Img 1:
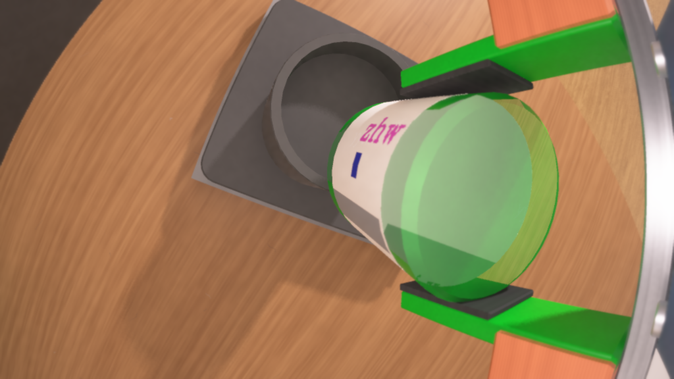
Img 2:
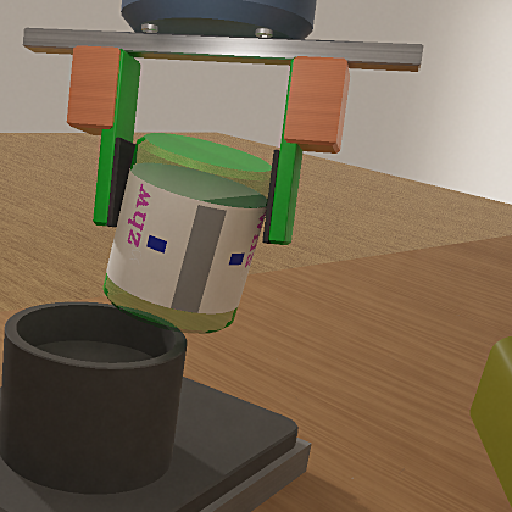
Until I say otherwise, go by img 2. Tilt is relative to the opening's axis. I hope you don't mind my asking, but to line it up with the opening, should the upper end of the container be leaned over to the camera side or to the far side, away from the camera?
Far side
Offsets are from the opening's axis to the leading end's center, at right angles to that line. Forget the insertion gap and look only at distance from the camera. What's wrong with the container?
Too far from the camera.
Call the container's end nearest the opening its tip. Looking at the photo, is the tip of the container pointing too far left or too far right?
It's pointing too far left.
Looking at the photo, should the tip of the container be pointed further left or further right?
It should be pointed further right.
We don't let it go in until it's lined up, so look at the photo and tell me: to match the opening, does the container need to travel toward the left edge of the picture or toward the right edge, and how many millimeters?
Toward the left edge, 22.2 mm
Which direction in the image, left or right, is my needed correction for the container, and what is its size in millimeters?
Left, 22.2 mm
